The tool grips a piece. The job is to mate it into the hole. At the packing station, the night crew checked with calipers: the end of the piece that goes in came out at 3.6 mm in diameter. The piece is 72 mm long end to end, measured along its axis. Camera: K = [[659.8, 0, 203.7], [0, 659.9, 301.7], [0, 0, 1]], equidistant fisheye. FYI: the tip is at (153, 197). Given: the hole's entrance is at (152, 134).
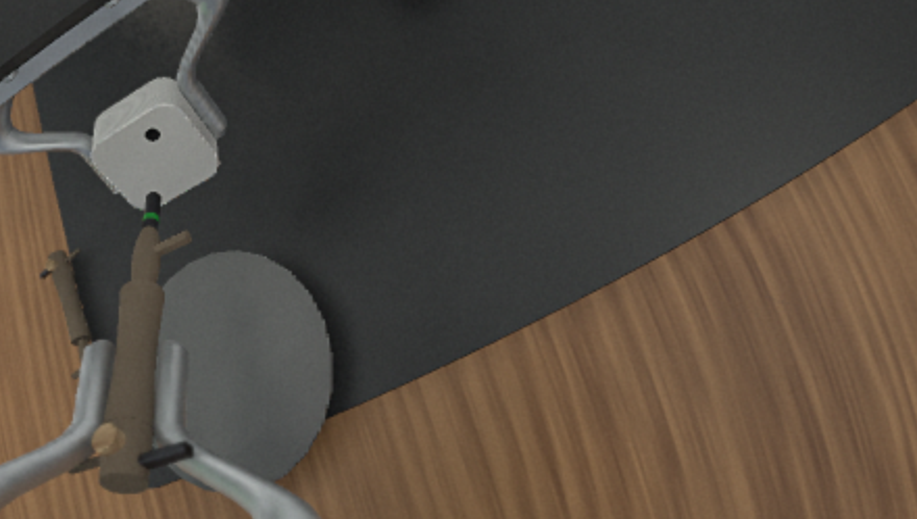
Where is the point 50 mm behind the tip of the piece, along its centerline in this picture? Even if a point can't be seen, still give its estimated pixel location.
(134, 375)

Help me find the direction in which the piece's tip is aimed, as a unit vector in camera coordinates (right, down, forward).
[0.02, -0.75, 0.67]

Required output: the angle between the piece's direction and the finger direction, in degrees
0 degrees

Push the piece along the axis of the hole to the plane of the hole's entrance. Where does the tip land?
(152, 134)

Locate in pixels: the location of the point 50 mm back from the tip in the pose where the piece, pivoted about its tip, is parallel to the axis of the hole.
(157, 367)

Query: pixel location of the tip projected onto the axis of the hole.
(153, 197)

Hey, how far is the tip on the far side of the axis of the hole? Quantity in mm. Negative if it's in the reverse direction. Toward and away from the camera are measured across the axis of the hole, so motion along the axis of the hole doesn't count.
0.0

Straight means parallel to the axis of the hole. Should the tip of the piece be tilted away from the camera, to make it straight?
Yes

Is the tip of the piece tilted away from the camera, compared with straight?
No
